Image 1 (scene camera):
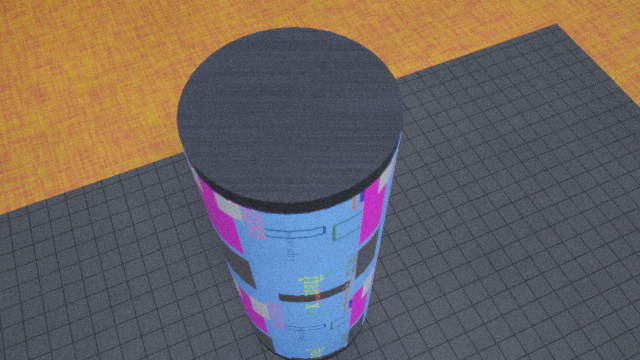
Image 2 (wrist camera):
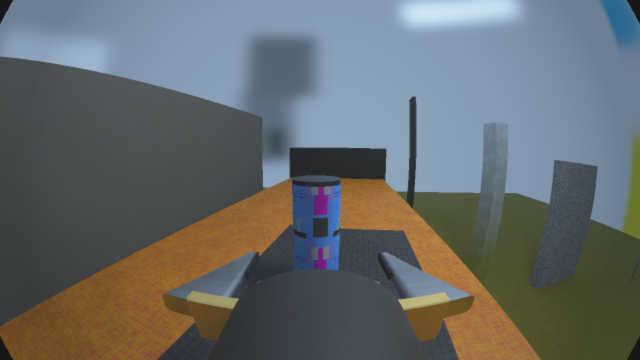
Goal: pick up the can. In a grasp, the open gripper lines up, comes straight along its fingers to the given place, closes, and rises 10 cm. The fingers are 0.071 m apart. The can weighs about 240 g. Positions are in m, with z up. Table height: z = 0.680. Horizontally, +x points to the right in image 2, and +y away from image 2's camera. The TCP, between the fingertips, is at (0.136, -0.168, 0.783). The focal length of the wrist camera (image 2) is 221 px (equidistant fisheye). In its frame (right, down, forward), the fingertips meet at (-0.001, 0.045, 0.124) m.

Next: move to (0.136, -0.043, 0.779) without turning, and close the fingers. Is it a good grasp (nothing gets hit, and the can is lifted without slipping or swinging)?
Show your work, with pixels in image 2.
Open fingertips: (287, 208) and (350, 208)
Their height above the table: 0.099 m
Way in: clear.
The fingers overlap it by 0.030 m from their tips.
Width at the pads: 0.052 m
Once gripped, the pads press on it head-on.
Weight: about 240 g
Center of mass: (316, 236)
The pads can hold that.
Answer: Yes.
